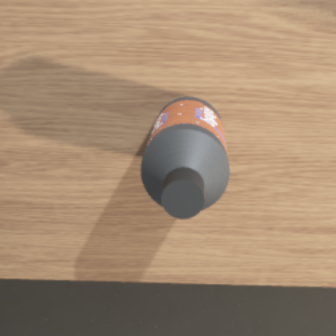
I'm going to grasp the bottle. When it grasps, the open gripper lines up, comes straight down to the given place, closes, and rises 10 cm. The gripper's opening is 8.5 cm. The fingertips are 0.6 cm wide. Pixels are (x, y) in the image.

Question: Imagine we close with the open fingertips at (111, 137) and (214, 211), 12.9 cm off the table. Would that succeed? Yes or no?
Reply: Yes
